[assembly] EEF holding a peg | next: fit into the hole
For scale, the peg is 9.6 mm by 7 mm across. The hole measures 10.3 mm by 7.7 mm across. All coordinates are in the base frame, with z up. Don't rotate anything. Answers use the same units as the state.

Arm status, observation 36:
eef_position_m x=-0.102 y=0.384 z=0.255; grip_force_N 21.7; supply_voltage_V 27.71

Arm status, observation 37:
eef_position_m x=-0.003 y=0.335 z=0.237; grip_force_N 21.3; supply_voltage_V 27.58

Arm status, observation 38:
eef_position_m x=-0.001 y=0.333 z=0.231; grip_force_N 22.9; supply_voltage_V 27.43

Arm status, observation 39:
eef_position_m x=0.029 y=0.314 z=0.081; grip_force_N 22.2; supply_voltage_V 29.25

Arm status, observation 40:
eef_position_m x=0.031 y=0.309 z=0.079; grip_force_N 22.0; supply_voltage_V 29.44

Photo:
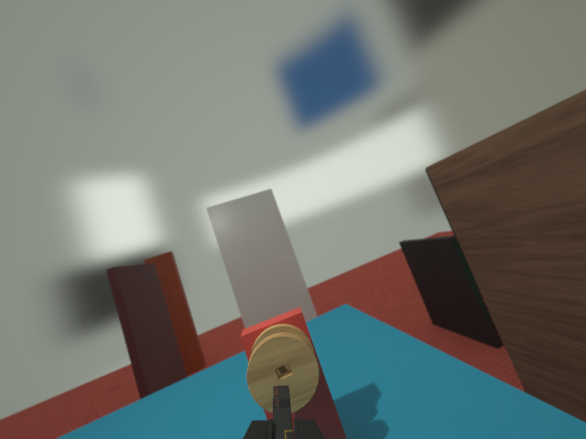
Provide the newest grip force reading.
22.0 N
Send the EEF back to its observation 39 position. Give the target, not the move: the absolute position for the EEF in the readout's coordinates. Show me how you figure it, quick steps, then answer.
Now at x=0.031 y=0.309 z=0.079
Move by x=-0.002 y=0.005 z=0.002
x: 0.031 - 0.002 = 0.029
y: 0.309 + 0.005 = 0.314
z: 0.079 + 0.002 = 0.081
So: x=0.029 y=0.314 z=0.081
